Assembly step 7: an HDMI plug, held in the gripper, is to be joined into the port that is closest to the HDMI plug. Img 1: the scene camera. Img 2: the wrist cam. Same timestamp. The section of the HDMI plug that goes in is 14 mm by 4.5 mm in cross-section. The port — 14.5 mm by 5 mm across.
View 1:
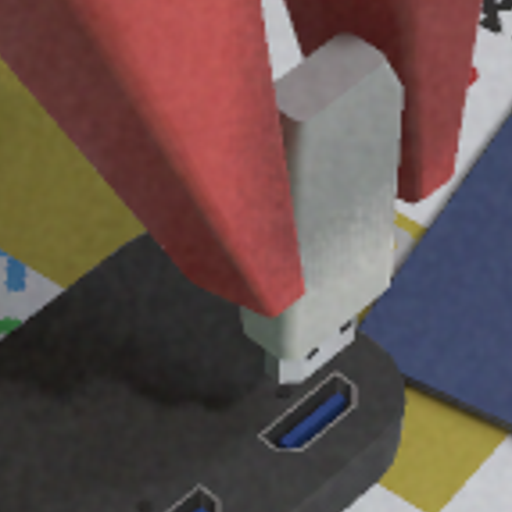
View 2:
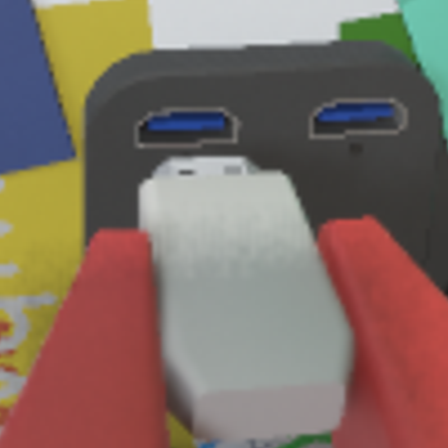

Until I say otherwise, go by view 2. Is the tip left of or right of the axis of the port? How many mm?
1 mm right

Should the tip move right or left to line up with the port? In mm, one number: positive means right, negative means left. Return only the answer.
-1

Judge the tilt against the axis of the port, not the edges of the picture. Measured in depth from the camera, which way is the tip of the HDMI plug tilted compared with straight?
Toward the camera

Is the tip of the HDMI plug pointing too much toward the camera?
Yes

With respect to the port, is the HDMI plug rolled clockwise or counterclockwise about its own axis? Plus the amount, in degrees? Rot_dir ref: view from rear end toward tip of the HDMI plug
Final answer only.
1 deg clockwise

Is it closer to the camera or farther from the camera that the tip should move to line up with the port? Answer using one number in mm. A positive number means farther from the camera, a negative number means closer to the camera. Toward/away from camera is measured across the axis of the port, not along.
0

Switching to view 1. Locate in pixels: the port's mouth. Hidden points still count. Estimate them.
[313, 415]

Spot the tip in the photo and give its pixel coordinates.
[315, 351]

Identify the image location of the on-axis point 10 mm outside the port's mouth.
[317, 370]

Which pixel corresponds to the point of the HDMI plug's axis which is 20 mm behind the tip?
[318, 249]

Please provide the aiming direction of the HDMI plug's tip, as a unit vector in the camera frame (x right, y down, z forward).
[0.08, 0.60, 0.79]

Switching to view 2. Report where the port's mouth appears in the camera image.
[187, 127]

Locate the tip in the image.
[205, 170]

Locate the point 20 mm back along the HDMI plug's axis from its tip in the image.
[226, 250]

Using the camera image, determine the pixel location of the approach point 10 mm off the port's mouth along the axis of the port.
[195, 156]

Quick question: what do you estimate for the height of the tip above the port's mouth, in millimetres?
15

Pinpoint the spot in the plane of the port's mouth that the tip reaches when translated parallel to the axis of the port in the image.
[192, 127]

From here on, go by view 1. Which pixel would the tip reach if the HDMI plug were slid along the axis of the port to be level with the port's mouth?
[309, 418]
